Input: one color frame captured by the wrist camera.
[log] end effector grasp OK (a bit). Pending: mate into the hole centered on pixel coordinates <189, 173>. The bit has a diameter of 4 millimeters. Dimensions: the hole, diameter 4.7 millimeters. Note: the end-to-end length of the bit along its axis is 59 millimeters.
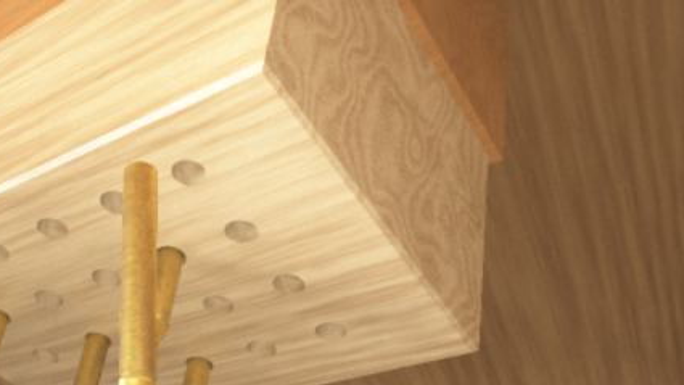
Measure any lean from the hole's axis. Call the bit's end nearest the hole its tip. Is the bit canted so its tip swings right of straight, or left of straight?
Left
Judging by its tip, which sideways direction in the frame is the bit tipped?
Left
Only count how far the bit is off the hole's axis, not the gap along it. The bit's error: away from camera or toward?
Toward the camera.
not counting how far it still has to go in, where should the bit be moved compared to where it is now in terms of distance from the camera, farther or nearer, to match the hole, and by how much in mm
farther, 9.0 mm
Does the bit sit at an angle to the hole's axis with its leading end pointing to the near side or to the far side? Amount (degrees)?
6 degrees to the near side
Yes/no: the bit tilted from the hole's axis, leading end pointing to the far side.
No
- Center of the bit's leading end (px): (140, 169)
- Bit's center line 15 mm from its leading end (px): (138, 284)
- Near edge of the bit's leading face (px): (143, 159)
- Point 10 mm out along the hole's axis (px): (174, 233)
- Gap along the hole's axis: 9.8 mm
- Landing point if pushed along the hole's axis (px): (156, 109)
